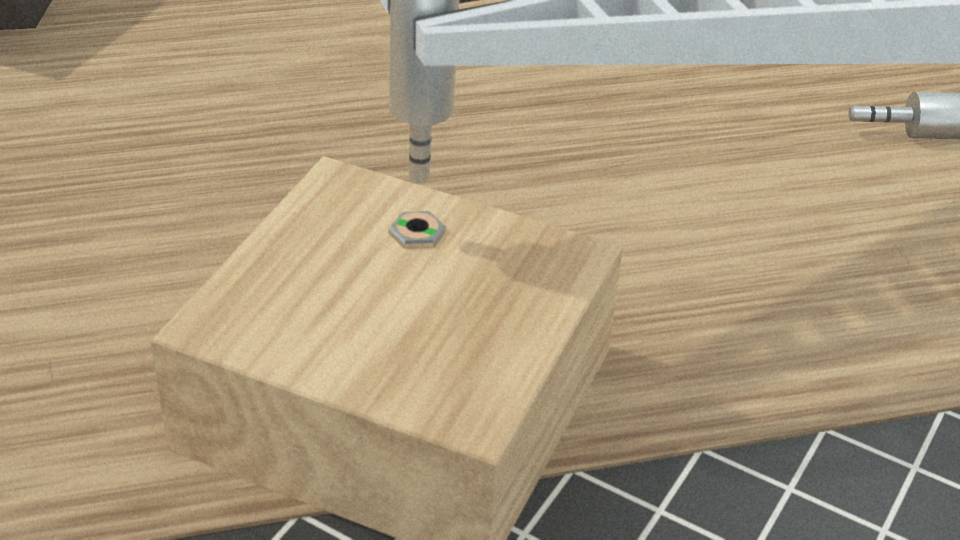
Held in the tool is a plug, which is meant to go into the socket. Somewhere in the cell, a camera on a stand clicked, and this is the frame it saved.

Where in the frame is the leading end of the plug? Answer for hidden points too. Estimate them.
(419, 178)
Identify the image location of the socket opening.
(417, 225)
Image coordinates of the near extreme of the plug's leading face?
(419, 183)
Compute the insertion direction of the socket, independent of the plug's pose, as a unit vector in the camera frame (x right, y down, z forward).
[-0.04, 0.76, 0.65]
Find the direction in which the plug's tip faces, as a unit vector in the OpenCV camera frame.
[-0.05, 0.76, 0.64]
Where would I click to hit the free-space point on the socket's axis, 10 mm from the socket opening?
(418, 178)
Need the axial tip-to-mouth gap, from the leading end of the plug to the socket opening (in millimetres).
10.2 mm
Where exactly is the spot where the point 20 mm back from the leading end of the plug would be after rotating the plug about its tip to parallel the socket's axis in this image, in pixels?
(420, 75)
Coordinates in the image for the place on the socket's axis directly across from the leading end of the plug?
(418, 176)
